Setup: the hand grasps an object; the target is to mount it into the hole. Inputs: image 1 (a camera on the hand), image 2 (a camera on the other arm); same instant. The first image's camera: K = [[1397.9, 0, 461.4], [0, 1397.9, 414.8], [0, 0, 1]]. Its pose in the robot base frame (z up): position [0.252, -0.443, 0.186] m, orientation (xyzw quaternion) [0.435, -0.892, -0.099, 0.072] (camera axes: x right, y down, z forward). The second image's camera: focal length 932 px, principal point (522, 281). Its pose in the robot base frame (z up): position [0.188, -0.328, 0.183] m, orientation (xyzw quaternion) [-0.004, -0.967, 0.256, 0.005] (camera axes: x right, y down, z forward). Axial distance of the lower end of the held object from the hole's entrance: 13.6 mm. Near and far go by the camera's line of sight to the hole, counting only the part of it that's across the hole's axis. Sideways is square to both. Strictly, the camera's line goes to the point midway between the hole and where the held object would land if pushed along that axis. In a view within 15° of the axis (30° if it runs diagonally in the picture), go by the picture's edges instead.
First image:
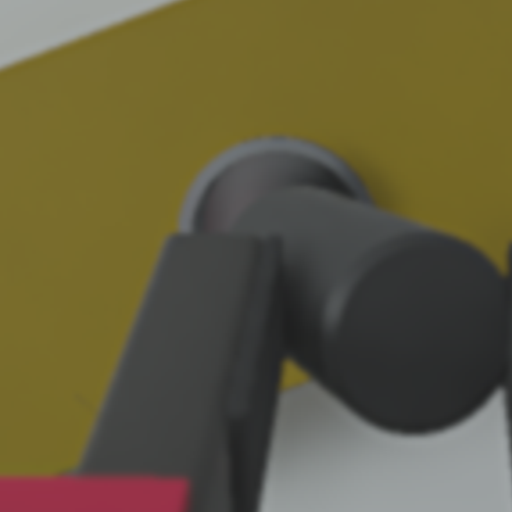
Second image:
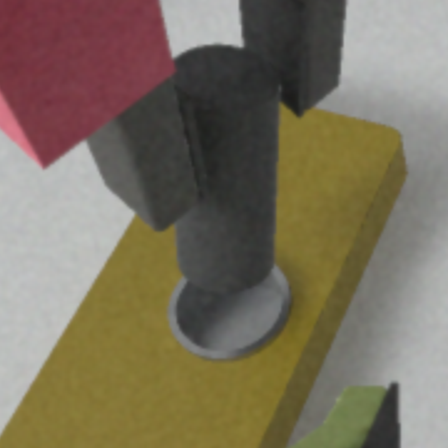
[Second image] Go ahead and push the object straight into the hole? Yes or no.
No. Tilt the object's tail end 18° to the left and 6° nearer to the camera, pivoting on its tip. Shift the object 3.3 mm to the left. Then slide it straight in.

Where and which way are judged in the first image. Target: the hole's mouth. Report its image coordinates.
(279, 240)

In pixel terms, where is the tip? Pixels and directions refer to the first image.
(297, 265)

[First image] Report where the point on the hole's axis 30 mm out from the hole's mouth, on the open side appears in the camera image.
(254, 275)

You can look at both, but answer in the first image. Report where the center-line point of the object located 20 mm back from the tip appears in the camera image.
(347, 293)

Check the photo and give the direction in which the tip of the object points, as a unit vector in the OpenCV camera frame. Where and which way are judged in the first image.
[-0.36, -0.24, 0.90]

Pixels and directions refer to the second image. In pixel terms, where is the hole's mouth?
(229, 303)

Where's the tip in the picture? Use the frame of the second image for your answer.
(226, 261)

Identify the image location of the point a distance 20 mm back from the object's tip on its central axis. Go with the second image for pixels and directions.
(225, 183)

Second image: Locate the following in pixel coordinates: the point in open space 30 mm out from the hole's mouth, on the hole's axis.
(184, 222)

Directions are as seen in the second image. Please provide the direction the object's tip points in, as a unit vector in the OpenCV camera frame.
[-0.21, 0.68, 0.70]

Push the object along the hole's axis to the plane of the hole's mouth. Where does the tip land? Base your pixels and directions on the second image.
(244, 296)

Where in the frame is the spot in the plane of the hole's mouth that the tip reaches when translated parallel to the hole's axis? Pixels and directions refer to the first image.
(305, 249)
